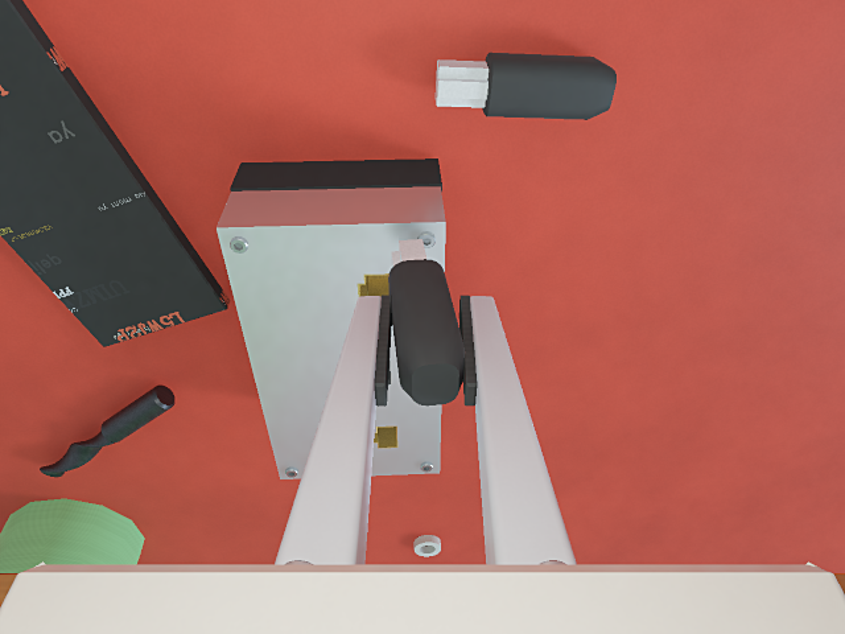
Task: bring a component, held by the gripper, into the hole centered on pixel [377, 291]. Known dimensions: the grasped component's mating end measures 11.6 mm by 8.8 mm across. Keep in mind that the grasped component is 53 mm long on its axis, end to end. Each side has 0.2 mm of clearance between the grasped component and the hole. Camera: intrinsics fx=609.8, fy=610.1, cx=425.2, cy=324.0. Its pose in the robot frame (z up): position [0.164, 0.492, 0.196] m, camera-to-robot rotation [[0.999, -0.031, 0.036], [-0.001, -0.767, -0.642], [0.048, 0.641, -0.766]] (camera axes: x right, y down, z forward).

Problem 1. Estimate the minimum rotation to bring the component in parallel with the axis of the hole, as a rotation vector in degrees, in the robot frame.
[3, -4, 0]

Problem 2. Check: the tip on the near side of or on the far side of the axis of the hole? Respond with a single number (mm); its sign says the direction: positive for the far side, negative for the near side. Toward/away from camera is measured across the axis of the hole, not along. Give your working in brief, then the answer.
Tip at [410, 257], hole at [377, 291]
Gap along the axis ≈ 9.0 mm
Pushed straight in, it lands at [409, 240]
Its miss has a component of 50.2 px to the near side
Scale that way ≈ 2.73 px/mm
Offset = 50.2 / 2.73 = 18.4 mm
Final answer: -18.4

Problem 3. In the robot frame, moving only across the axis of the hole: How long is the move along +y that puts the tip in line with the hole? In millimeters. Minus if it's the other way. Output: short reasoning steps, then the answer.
Move right ≈ -9.9 mm, along [1.00, -0.02, 0.00]
Move to the far side ≈ 18.4 mm, along [-0.02, -1.00, 0.00]
y: -9.9 × -0.02 + 18.4 × -1.0 = -18.2 mm
Final answer: -18.2

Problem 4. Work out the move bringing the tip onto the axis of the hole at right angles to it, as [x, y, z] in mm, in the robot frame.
[-10.4, -18.1, 0.0]

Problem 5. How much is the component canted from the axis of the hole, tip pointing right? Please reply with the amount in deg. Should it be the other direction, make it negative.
-4

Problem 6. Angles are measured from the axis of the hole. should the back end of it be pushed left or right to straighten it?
left

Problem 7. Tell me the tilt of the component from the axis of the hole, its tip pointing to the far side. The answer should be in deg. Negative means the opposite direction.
+3

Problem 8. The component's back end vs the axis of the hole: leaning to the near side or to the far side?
near side

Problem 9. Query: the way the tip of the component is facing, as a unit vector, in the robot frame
[-0.07, -0.05, -1.00]
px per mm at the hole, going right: 3.2
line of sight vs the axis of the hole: 37 deg
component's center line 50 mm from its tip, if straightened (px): [417, 384]
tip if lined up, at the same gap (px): [377, 308]
